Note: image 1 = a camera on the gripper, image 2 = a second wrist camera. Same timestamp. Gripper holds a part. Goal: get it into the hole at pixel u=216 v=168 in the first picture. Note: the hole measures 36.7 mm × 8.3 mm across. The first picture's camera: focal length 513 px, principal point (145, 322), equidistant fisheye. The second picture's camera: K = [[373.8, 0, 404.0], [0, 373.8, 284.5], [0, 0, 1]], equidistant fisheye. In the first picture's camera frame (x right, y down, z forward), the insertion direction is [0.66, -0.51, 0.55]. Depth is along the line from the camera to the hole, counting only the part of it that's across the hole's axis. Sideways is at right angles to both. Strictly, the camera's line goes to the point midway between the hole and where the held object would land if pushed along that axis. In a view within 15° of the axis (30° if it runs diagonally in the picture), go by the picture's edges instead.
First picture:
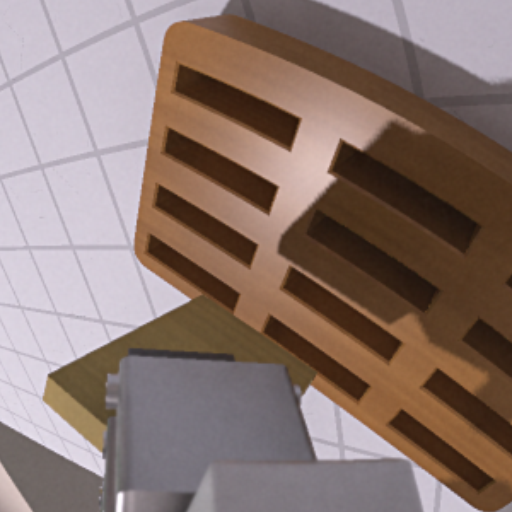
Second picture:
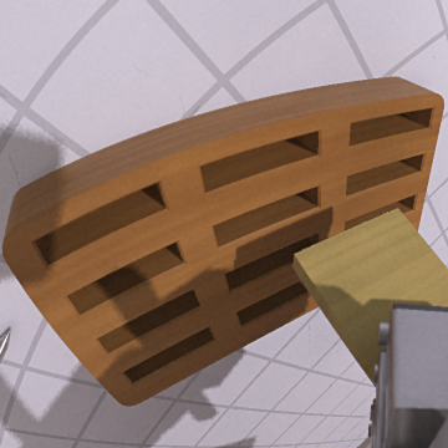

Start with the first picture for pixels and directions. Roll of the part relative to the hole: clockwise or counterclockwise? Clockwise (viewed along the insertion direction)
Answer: counterclockwise
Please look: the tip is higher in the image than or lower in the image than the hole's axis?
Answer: lower
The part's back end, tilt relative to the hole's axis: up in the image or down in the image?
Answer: up
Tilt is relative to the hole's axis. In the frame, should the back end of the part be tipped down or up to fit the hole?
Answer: down
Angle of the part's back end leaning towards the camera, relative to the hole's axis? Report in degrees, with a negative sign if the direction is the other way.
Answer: 14
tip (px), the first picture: (253, 342)
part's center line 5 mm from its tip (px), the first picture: (244, 349)
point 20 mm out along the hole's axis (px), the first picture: (170, 193)
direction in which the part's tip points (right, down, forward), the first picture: [0.60, -0.31, 0.74]
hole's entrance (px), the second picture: (382, 216)
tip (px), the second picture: (347, 235)
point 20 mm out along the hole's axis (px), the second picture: (415, 243)
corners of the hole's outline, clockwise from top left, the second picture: (345, 223), (416, 195), (413, 210), (345, 239)
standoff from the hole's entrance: 24.0 mm
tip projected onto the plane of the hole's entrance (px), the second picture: (305, 195)
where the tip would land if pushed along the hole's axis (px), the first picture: (298, 295)
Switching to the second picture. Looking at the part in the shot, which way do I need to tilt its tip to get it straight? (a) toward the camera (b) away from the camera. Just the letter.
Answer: b
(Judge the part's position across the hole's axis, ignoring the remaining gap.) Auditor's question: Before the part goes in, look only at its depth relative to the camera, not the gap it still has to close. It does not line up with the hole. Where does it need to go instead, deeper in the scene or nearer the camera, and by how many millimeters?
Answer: Deeper in the scene, 40.1 mm
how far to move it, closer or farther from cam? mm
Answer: farther, 40.1 mm
